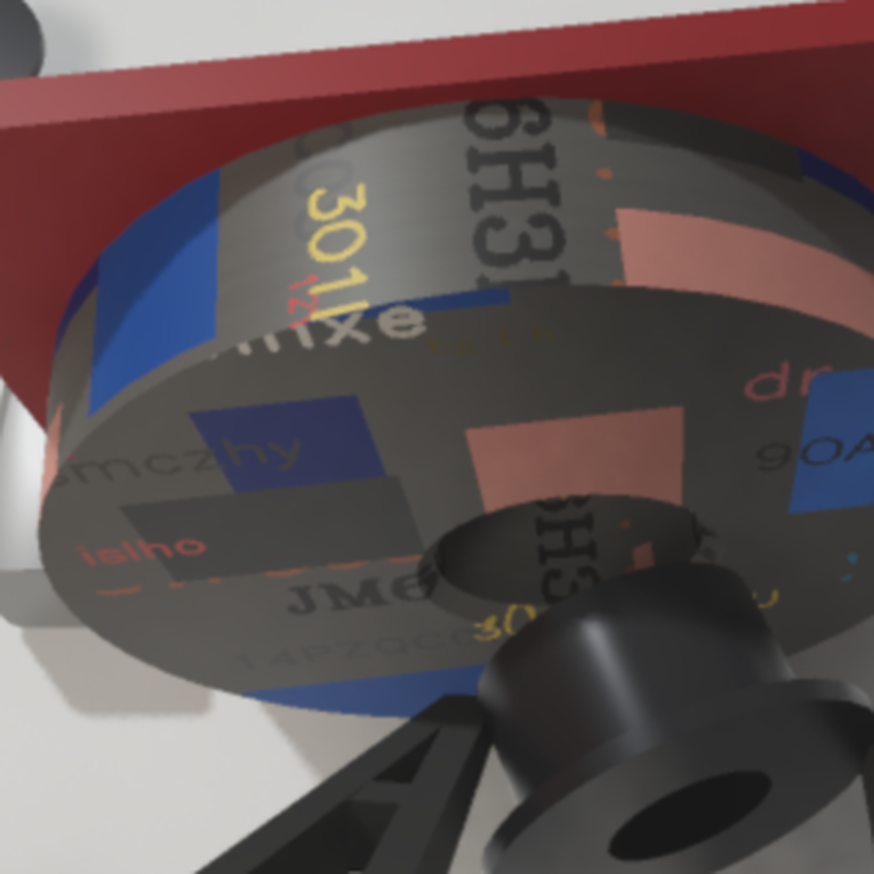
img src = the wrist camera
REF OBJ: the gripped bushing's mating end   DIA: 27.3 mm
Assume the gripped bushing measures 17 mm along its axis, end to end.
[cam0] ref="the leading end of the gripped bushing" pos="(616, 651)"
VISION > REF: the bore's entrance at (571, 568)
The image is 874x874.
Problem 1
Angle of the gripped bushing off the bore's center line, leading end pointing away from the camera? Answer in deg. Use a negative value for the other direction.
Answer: 6
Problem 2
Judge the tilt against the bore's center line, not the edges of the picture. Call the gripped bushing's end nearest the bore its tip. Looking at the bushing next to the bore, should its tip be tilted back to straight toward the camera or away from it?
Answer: Its tip should be tilted back toward the camera.
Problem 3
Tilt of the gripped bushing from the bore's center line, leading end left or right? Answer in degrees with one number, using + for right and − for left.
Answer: -15
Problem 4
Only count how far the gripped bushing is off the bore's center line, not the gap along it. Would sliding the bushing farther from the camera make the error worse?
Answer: No
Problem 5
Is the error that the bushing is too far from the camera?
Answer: No
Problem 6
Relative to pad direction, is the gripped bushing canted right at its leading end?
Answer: no
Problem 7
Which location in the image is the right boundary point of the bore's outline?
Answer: (705, 553)
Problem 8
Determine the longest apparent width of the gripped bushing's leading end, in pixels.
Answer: 293
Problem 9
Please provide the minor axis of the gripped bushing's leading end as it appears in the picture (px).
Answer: 129
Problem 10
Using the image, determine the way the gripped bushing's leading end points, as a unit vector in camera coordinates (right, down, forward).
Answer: [-0.38, -0.78, 0.50]
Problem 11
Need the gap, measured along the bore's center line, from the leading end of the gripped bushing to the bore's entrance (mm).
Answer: 15
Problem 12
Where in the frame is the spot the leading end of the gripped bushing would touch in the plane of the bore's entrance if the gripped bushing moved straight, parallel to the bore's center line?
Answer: (599, 507)
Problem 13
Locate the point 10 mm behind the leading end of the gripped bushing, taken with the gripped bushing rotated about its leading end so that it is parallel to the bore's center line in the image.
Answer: (629, 755)
